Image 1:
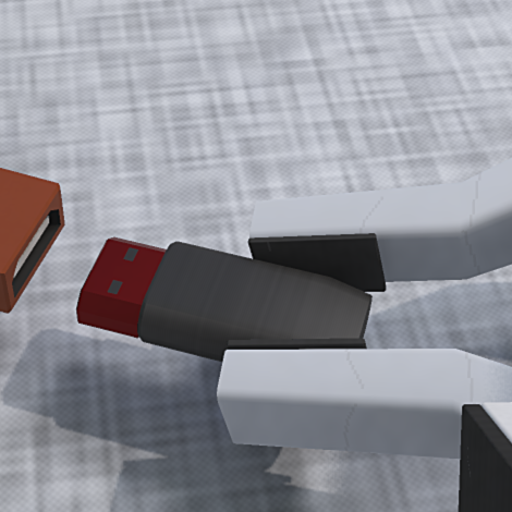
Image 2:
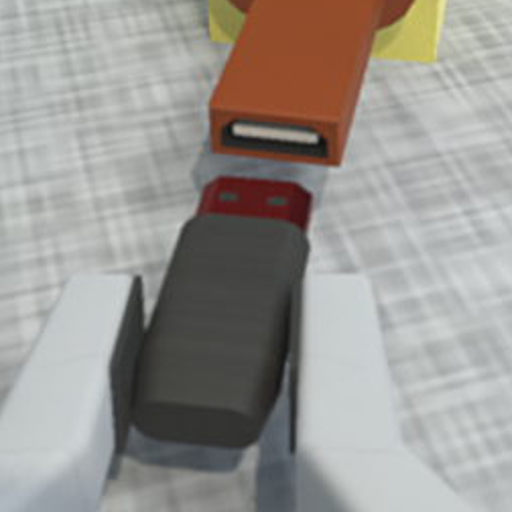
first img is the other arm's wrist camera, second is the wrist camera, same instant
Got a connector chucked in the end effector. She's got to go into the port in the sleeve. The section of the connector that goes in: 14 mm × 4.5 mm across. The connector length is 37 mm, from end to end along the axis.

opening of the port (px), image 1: [36, 248]
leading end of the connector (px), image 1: [94, 274]
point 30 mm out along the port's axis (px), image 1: [242, 305]
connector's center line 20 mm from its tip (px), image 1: [234, 308]
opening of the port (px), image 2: [273, 137]
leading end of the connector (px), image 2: [259, 190]
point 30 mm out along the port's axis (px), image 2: [217, 298]
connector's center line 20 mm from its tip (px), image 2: [228, 303]
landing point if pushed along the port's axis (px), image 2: [273, 149]
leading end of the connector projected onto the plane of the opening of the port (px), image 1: [37, 258]

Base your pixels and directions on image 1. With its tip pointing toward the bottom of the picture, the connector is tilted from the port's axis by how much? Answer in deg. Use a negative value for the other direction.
1.9

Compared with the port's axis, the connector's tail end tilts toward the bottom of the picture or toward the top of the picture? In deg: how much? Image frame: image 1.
up, 1.9 degrees

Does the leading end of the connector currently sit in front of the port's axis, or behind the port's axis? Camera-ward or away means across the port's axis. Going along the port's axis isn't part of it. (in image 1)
behind

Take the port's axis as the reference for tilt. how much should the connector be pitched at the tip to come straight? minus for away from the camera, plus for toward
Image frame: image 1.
-1.7°

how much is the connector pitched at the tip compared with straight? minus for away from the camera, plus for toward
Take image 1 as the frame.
+1.7°

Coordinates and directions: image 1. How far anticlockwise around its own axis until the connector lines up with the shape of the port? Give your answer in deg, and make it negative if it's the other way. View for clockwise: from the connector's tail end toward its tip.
0.0

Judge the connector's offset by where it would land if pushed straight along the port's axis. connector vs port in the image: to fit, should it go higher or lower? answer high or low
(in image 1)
high

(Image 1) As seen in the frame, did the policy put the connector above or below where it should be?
Below
